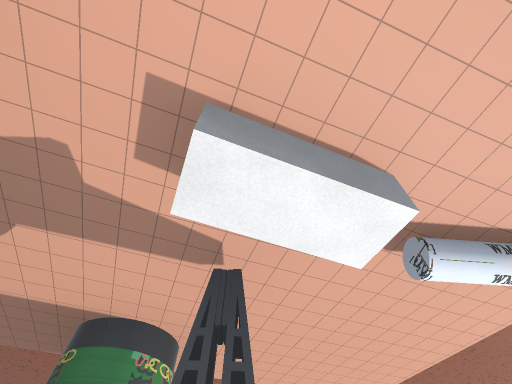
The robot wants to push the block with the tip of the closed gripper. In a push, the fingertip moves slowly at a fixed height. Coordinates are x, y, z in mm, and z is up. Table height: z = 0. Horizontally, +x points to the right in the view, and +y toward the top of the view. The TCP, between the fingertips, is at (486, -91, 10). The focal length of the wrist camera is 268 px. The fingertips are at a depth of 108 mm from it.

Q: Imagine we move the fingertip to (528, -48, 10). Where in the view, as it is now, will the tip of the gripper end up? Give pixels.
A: (355, 198)

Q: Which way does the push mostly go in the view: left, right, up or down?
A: right

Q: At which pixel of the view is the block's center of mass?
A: (290, 193)

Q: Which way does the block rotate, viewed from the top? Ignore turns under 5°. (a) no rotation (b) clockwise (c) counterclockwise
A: c
